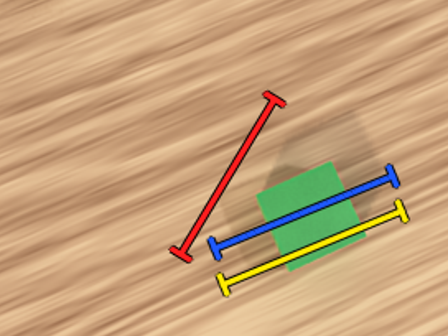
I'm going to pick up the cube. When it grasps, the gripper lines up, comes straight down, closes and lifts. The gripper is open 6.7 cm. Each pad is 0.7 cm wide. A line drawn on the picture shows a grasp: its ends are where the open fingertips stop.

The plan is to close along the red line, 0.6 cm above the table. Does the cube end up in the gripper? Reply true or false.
false
